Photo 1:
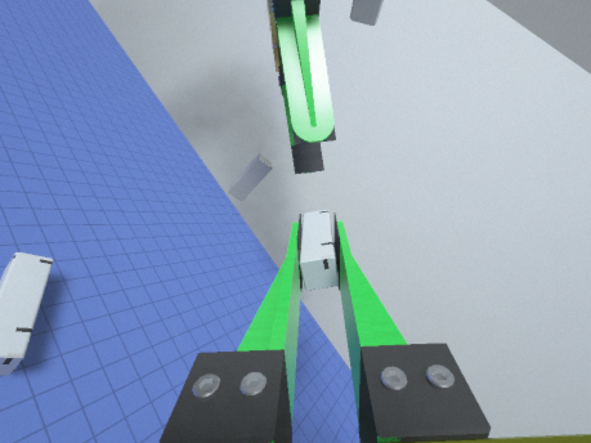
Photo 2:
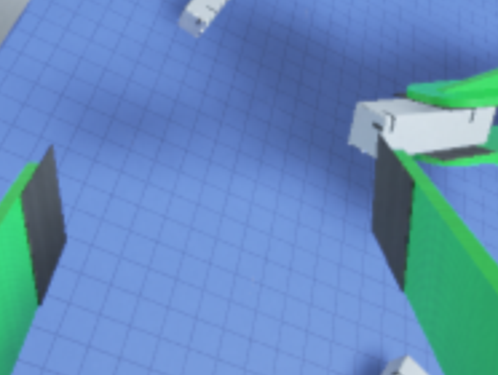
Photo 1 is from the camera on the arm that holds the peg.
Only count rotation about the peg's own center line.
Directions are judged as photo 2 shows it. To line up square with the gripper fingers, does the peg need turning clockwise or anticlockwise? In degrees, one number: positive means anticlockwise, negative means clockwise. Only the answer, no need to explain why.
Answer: 8
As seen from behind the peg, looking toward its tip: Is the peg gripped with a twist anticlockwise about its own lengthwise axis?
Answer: Yes
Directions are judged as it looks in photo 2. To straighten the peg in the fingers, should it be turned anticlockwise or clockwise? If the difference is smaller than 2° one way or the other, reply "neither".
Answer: Anticlockwise
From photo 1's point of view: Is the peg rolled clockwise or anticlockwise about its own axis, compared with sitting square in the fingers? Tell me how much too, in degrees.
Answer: Anticlockwise, 8°
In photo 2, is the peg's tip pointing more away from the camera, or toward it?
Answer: Toward
